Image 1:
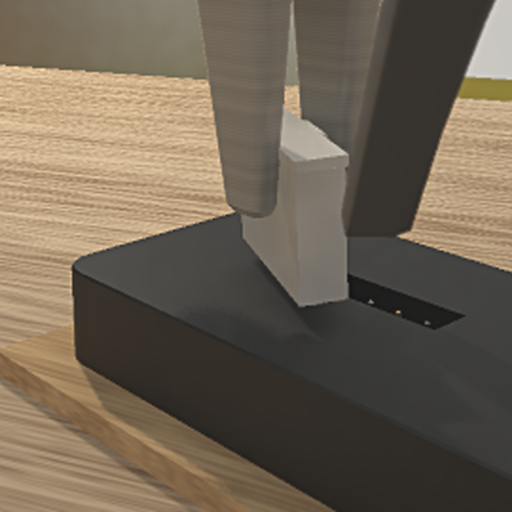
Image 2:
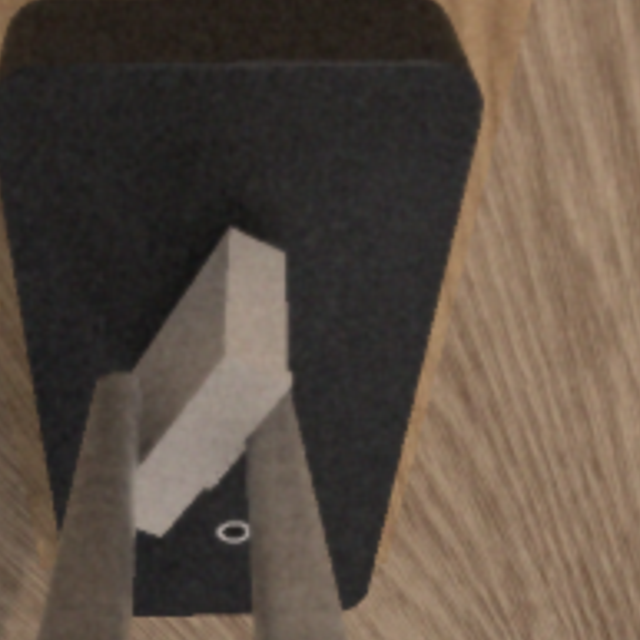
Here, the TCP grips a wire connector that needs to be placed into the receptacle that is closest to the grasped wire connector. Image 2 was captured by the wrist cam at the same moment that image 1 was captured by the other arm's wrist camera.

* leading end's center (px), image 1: (291, 267)
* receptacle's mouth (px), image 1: (371, 293)
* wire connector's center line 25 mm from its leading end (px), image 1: (286, 136)
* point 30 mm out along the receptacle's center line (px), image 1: (380, 129)
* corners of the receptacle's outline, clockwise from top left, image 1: (285, 274), (317, 262), (466, 315), (434, 330)
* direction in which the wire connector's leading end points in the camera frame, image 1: [0.08, 0.94, 0.33]
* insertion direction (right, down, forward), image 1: [0.01, 0.96, 0.29]
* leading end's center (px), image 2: (200, 320)
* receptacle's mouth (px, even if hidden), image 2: (242, 370)
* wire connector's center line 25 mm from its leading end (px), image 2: (190, 449)
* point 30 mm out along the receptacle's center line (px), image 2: (255, 524)
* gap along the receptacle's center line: 3.0 mm
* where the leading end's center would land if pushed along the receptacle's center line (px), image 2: (199, 307)
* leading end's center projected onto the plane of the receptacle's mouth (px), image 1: (291, 282)

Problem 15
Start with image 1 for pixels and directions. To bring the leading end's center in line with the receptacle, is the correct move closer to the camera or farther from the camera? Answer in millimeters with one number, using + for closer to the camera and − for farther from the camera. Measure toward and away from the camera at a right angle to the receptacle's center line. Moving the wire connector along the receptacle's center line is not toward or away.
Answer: 3.3

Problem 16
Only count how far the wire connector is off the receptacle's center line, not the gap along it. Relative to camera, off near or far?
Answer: Far

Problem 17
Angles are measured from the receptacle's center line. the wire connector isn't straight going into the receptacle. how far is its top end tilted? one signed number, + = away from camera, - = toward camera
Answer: -3°

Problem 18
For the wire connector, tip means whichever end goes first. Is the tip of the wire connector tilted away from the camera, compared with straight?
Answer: Yes

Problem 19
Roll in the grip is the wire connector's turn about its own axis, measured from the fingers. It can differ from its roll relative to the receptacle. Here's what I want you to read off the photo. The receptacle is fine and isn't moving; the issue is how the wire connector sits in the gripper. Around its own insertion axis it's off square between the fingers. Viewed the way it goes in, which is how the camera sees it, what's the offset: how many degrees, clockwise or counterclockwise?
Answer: 28 degrees clockwise

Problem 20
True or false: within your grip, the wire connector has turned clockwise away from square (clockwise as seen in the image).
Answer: True

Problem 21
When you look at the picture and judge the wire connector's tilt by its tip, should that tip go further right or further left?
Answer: The tip should go further left.

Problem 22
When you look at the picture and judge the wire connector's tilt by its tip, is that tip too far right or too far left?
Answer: The tip is too far right.

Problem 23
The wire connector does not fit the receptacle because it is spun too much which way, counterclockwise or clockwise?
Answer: clockwise

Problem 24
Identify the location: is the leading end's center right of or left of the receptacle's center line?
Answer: left

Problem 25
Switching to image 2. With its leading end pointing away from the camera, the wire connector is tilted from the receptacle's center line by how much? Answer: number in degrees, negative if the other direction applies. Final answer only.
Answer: 1

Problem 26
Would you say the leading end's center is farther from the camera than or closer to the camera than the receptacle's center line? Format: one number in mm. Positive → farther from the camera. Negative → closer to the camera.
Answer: -13.5
